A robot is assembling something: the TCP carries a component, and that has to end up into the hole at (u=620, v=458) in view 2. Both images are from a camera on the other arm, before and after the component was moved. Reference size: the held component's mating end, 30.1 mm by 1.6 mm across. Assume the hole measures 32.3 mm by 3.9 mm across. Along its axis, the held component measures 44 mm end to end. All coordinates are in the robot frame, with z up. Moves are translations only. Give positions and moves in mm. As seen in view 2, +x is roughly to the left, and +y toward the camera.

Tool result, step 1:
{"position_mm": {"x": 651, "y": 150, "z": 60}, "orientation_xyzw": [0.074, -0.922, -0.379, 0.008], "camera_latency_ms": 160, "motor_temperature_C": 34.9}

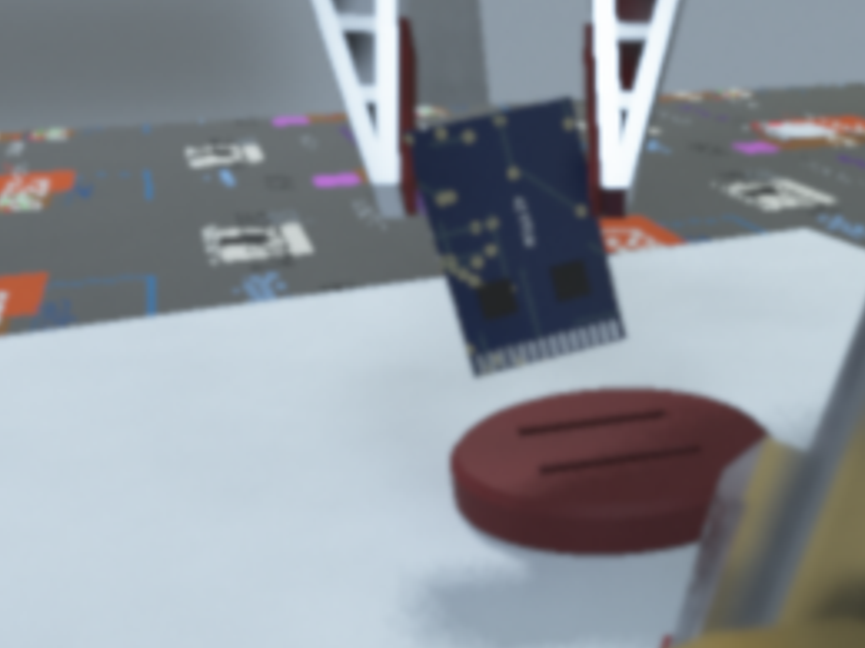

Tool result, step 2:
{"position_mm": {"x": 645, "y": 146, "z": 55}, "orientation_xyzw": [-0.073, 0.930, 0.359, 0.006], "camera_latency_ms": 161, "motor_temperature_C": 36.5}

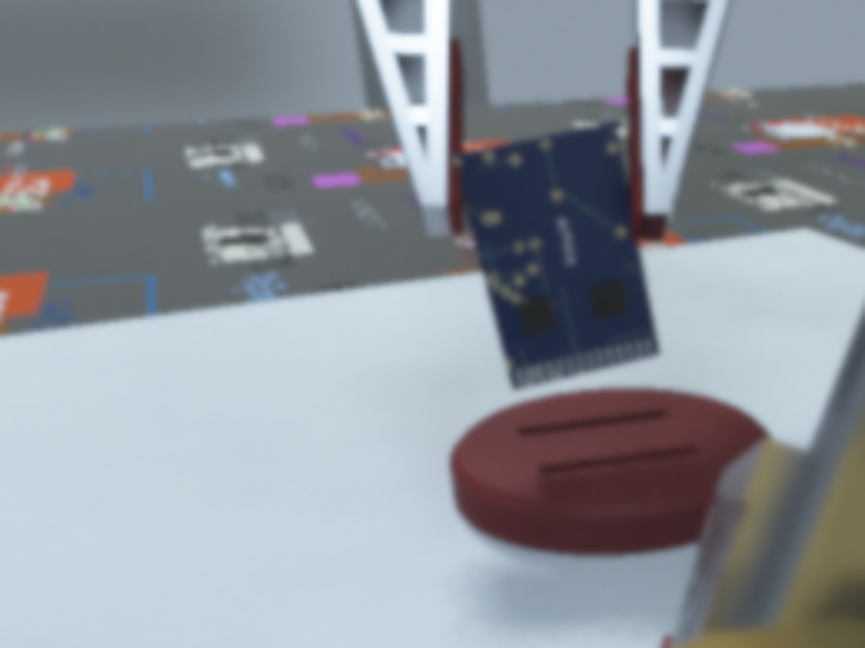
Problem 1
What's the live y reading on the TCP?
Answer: 146

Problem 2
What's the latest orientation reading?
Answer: [-0.073, 0.930, 0.359, 0.006]

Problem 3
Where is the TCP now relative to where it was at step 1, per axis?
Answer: {"x": -6, "y": -4, "z": -5}
